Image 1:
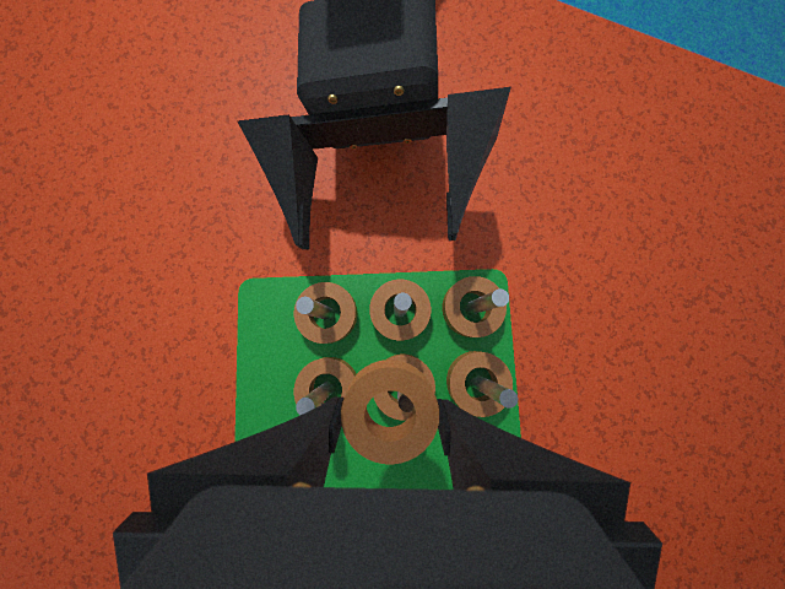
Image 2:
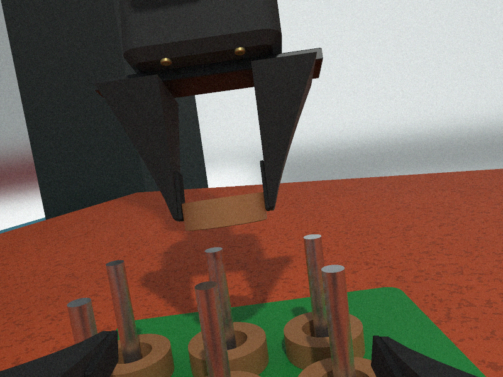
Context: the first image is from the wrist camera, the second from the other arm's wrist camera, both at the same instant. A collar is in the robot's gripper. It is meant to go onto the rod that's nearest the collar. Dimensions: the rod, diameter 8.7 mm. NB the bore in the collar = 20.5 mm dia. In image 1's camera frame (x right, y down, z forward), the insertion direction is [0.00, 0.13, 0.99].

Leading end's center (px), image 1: (389, 403)
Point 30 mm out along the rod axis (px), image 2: (204, 188)
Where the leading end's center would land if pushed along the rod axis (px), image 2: (230, 248)
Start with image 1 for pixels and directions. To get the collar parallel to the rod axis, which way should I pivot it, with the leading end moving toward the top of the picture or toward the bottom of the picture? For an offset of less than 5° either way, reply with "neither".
Down
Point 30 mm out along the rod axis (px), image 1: (411, 419)
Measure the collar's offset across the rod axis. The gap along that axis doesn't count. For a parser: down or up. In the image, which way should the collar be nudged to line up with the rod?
down
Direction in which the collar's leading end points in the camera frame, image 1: [-0.02, -0.04, 1.00]
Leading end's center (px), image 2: (226, 224)
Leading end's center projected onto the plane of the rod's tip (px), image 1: (390, 398)
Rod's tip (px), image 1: (407, 402)
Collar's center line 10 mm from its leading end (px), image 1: (390, 413)
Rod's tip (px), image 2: (213, 249)
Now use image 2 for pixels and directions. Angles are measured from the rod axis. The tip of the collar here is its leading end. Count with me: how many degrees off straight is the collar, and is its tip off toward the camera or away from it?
10 degrees, toward the camera.
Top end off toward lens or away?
away
